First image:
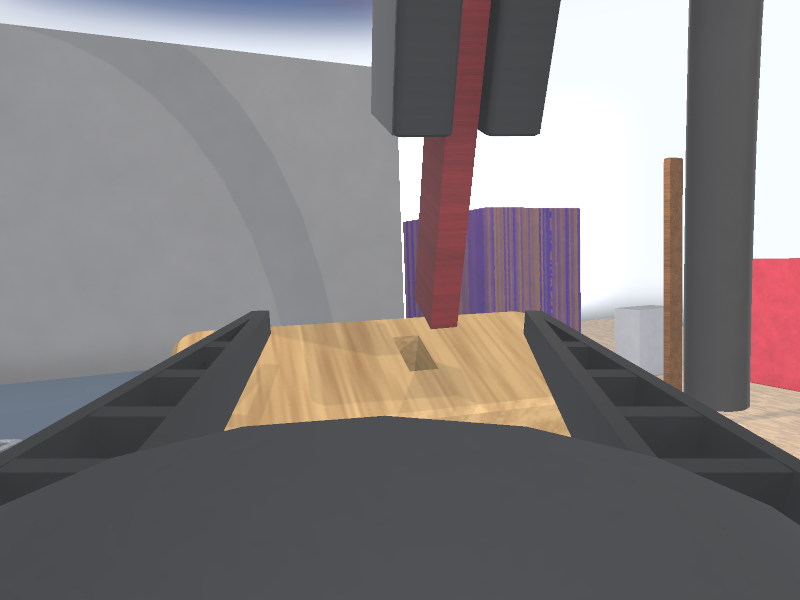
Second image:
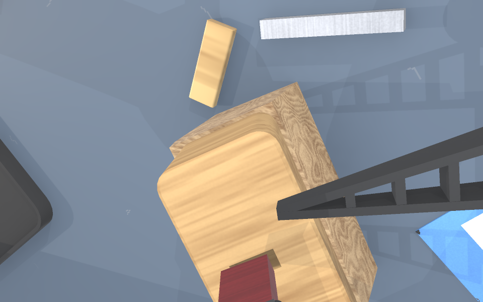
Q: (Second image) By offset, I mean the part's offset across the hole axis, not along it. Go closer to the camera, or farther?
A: Farther.
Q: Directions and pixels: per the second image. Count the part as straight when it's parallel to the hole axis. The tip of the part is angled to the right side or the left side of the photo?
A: It is angled to the left side.
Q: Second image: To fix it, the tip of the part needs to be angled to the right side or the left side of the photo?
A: It needs to be angled to the right side.
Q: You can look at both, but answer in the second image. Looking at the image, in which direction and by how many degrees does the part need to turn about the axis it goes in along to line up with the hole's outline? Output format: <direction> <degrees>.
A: counterclockwise 3
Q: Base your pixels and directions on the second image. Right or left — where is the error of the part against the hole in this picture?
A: Left
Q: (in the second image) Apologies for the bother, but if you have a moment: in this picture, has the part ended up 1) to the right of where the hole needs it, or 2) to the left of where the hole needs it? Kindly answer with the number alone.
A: 2
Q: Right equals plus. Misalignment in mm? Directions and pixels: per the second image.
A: -2.3 mm
